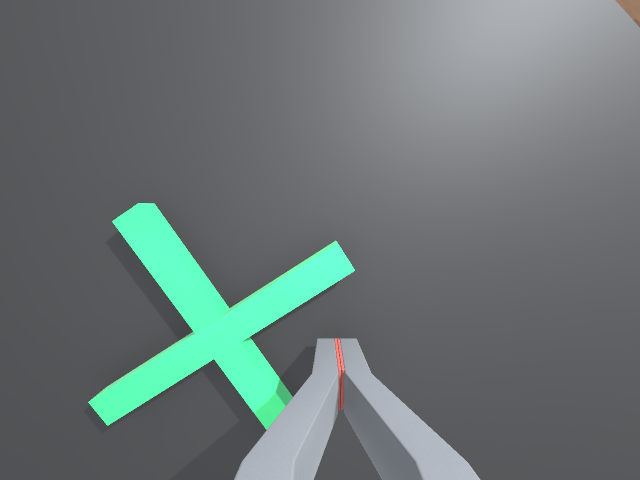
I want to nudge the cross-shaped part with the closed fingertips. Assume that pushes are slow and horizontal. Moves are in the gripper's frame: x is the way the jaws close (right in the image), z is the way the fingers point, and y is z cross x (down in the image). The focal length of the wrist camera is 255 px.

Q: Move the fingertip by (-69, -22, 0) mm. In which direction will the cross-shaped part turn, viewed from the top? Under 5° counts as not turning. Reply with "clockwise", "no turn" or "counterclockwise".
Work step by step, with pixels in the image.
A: The push goes from (336, 355) to (204, 315).
In the image, it goes mostly left.
The center of mass is at (222, 332).
The push's line passes above the center of mass.
Pushing left, above the center of mass, turns it counterclockwise.
Answer: counterclockwise
